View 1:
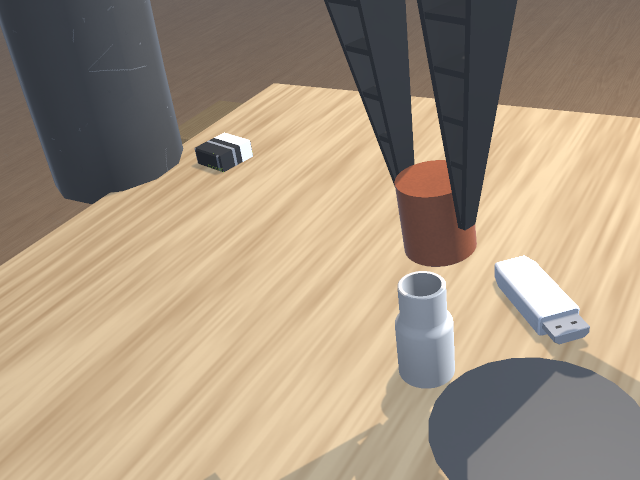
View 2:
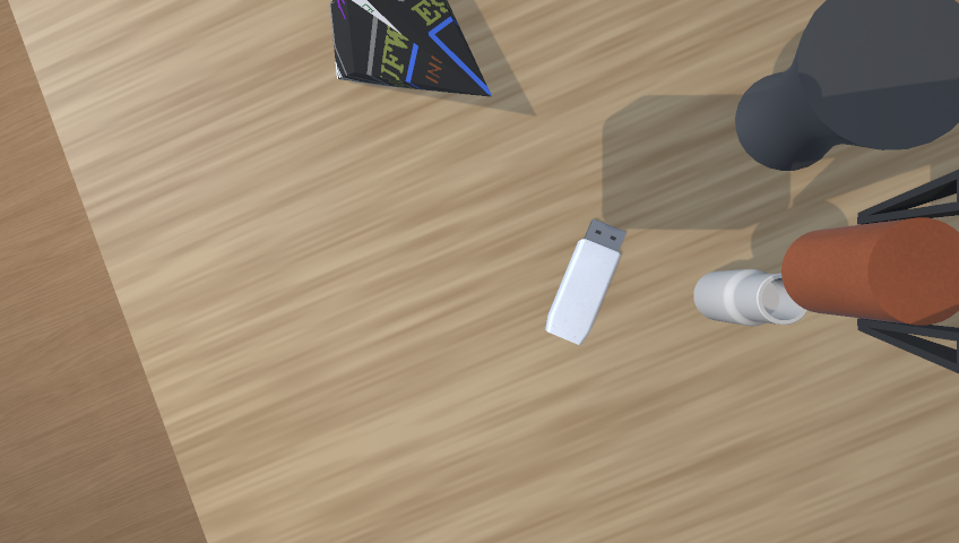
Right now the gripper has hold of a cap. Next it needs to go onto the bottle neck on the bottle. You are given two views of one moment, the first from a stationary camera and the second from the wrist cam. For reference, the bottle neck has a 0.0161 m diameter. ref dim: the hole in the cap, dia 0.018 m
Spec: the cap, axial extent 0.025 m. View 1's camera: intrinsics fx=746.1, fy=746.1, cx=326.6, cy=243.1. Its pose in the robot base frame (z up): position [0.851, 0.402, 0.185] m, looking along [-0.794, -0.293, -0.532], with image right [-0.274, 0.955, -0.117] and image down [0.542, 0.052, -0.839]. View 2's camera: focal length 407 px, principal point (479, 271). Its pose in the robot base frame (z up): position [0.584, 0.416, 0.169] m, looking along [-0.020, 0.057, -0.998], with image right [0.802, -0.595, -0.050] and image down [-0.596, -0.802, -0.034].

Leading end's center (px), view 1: (440, 246)
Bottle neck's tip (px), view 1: (421, 284)
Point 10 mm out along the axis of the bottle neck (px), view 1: (420, 259)
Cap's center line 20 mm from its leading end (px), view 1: (433, 191)
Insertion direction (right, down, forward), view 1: [0.12, 0.84, 0.53]
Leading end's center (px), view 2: (822, 271)
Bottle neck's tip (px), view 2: (783, 299)
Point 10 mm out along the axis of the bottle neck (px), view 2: (808, 300)
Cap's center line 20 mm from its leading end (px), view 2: (899, 271)
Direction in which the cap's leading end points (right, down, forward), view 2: [0.00, 0.00, 1.00]
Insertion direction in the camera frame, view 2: [0.05, 0.03, 1.00]
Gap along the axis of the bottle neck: 17.7 mm
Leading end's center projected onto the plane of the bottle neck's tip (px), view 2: (777, 273)
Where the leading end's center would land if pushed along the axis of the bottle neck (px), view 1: (442, 292)
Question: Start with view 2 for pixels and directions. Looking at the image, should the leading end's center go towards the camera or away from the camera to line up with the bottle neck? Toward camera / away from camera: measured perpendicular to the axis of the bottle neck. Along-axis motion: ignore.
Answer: Away
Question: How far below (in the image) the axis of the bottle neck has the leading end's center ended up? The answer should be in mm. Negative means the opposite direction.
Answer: -8.0
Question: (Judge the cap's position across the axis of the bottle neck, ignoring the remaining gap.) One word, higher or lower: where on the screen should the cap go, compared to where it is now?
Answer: lower
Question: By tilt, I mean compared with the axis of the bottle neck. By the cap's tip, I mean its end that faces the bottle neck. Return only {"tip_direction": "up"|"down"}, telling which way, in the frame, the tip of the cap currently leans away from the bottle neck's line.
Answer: {"tip_direction": "up"}
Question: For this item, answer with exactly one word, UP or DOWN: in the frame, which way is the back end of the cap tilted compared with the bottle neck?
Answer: DOWN
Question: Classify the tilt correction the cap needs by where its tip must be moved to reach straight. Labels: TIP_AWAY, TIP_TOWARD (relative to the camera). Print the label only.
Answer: TIP_AWAY
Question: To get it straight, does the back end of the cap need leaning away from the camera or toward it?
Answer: Toward the camera
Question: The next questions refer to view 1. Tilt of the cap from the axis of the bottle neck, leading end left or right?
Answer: Right
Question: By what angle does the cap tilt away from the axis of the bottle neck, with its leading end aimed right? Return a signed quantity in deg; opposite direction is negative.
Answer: 3.4
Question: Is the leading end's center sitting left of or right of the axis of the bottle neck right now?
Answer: Right
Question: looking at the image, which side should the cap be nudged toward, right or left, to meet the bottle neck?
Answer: left
